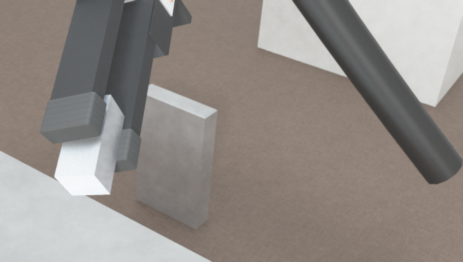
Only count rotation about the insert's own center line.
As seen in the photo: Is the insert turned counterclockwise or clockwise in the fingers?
Clockwise

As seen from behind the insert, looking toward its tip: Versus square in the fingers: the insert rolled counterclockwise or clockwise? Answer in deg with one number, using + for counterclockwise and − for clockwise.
10

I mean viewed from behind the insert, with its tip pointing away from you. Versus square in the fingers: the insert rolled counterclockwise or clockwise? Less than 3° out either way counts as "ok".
Counterclockwise

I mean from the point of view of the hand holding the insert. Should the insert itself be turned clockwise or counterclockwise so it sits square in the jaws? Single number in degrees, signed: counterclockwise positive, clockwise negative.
-10
